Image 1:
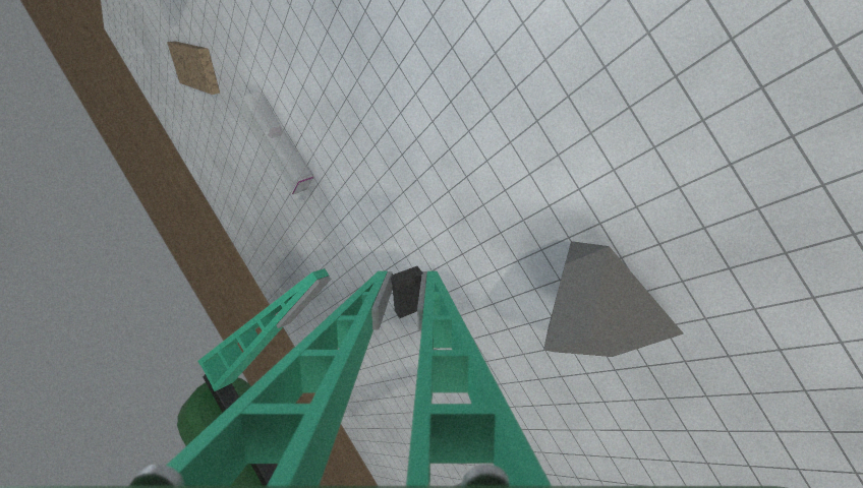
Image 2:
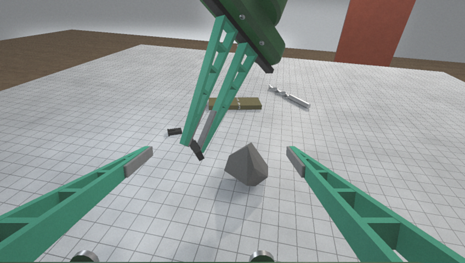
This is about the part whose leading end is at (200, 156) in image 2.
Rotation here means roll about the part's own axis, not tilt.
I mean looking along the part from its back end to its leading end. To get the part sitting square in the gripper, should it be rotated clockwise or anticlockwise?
Clockwise

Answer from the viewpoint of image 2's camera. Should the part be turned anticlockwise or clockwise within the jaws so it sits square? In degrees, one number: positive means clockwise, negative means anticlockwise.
-30

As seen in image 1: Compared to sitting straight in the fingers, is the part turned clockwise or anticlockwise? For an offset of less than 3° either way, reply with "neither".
Anticlockwise
